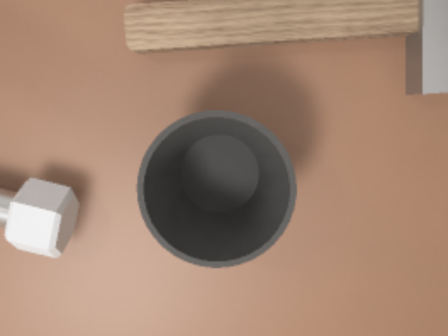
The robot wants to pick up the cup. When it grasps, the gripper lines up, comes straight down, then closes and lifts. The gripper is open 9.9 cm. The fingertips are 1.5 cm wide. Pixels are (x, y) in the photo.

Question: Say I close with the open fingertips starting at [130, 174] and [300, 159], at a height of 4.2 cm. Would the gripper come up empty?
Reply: No
